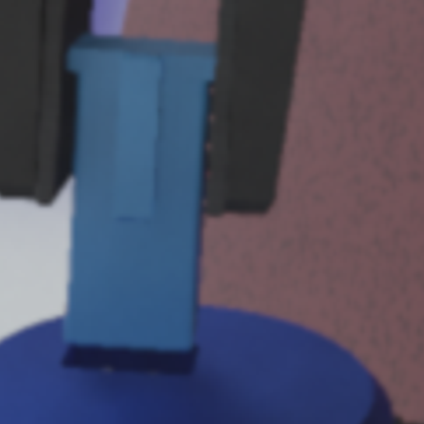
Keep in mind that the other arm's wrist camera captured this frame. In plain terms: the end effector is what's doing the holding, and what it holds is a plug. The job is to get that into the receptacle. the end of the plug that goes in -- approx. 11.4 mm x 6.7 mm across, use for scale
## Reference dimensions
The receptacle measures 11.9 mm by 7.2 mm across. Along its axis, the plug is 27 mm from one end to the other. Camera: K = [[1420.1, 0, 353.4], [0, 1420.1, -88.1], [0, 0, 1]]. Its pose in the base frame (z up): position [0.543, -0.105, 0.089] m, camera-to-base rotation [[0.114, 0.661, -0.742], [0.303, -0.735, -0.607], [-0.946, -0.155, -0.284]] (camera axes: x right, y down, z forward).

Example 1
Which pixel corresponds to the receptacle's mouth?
(131,355)

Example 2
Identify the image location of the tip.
(132,334)

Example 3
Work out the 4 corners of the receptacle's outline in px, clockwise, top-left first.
(73,335), (200,343), (192,375), (58,367)

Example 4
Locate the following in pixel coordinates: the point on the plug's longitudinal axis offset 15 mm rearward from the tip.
(141,173)

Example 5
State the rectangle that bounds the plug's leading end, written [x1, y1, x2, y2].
[62, 316, 198, 353]

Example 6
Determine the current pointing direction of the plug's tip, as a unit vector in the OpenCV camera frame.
[-0.07, 0.99, 0.09]

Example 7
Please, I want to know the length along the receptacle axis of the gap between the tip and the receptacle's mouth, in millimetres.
2.0 mm

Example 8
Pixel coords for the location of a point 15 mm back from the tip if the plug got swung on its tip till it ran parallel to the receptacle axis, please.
(141,173)

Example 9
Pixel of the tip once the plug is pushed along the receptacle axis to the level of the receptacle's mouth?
(131,355)

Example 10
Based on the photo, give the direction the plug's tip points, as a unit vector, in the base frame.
[0.58, -0.81, -0.11]

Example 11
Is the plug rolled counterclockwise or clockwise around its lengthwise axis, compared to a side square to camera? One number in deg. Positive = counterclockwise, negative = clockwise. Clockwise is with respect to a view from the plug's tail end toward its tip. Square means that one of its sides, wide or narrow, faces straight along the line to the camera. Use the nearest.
-7

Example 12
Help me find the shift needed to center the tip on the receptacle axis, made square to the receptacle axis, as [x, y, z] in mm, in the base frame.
[0.0, 0.0, 0.0]

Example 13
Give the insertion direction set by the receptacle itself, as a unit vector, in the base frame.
[0.58, -0.81, -0.11]

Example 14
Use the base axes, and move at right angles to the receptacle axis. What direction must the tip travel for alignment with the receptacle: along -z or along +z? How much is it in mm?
0.0 mm

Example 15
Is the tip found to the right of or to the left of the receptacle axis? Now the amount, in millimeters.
0.0 mm

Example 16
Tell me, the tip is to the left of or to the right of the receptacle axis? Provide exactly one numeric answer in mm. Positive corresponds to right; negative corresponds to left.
0.0

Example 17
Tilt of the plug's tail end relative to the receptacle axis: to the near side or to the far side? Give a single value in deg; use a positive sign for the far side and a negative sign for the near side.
0

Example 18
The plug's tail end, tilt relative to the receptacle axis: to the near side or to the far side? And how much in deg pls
0°
